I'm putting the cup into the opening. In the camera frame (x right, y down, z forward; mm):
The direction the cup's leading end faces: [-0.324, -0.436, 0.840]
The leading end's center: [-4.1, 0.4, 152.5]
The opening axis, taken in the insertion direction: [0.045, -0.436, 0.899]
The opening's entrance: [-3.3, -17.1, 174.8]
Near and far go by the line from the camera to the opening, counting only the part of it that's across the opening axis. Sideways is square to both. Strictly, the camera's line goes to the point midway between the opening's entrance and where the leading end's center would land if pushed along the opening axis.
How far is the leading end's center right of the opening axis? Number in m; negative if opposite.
0.0014

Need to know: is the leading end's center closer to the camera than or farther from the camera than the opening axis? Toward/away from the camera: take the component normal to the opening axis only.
farther

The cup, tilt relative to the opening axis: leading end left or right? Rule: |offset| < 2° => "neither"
left
